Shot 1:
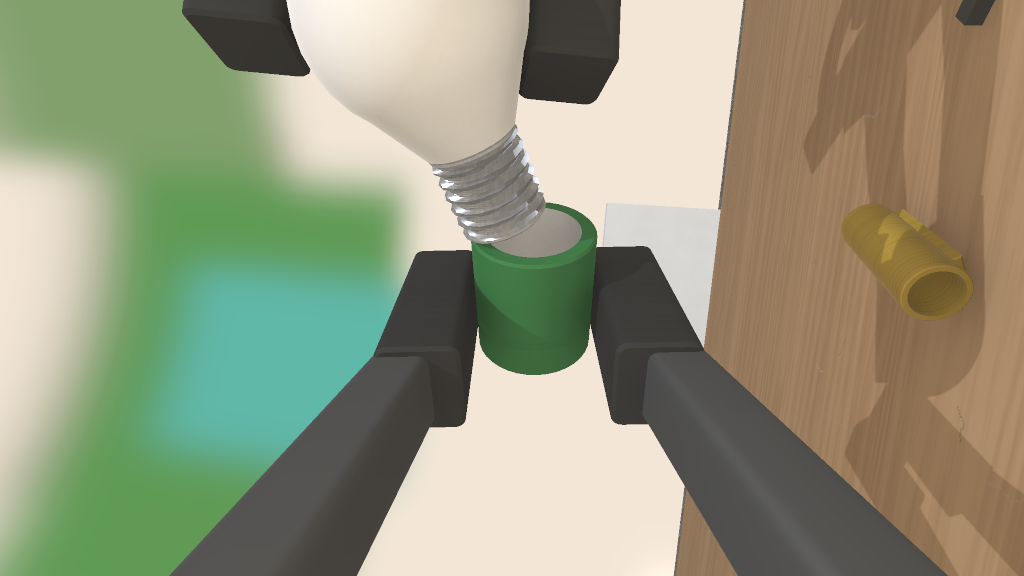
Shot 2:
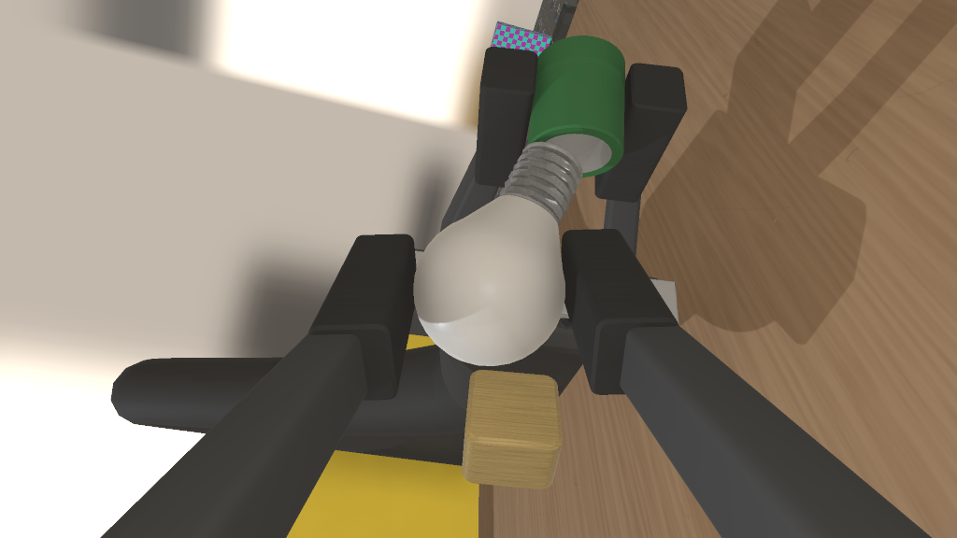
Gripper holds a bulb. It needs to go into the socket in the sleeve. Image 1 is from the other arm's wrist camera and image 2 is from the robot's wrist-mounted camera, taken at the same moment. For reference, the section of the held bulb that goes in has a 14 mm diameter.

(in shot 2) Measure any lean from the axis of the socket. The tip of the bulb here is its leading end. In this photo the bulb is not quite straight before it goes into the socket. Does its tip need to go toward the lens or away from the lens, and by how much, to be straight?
Toward the lens, 3.2°
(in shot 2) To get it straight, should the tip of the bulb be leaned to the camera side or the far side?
Lean it 3.2° to the camera side.
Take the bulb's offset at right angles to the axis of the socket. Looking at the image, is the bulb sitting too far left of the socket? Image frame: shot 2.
Yes
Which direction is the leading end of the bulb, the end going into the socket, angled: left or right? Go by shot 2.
right
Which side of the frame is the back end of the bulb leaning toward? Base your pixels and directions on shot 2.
Left
